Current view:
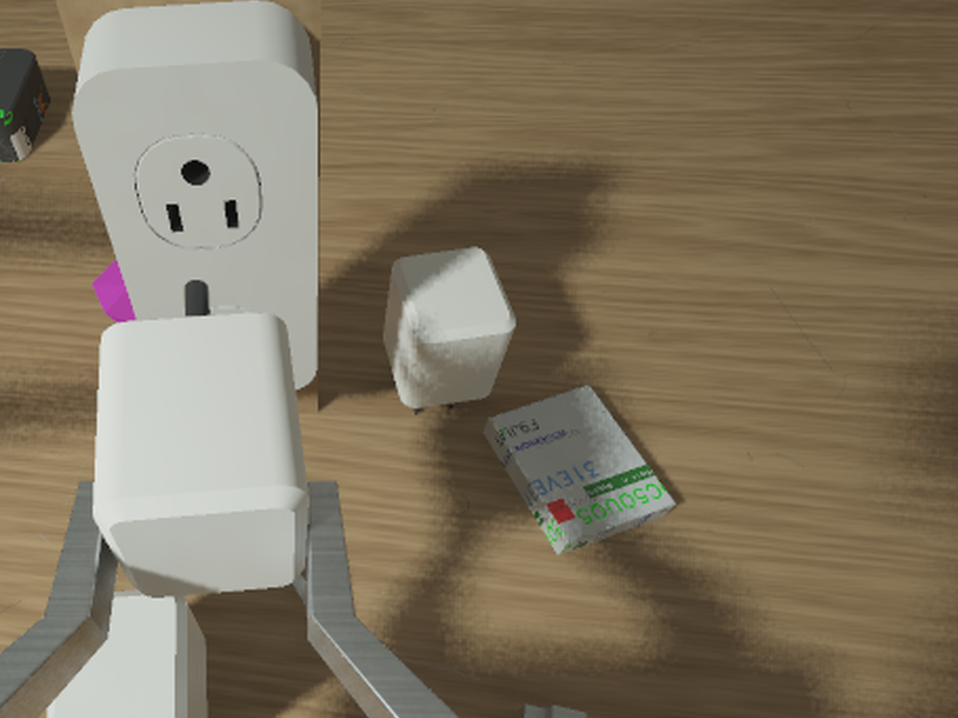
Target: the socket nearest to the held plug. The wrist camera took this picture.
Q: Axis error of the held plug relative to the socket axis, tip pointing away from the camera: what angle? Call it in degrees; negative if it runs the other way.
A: 0

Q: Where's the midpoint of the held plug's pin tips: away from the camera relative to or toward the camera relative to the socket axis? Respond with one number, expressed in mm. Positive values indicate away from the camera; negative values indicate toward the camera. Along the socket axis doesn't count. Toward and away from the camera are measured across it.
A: 4.5

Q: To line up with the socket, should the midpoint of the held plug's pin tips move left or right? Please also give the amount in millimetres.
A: 0.5 mm left

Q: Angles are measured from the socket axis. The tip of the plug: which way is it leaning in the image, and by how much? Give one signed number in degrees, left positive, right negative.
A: 3°

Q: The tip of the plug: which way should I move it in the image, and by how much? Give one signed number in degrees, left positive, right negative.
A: -3°

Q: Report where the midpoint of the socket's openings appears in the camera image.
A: [199, 197]

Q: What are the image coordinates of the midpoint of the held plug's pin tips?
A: [199, 308]

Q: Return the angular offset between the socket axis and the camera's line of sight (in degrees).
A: 38

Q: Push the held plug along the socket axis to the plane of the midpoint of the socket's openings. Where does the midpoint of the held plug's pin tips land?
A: [201, 214]

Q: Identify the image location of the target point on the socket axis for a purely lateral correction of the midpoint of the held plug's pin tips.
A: [197, 291]
